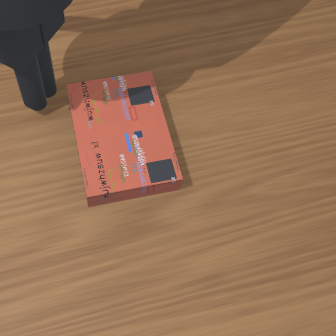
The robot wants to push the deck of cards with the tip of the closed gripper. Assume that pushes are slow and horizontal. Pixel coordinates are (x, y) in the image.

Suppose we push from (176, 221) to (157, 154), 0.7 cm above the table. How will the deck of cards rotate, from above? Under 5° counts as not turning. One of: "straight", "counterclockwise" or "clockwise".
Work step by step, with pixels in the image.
In the image, it goes mostly up.
The center of mass is at (121, 135).
The push's line passes right of the center of mass.
Pushing up, right of the center of mass, turns it counterclockwise.
Answer: counterclockwise
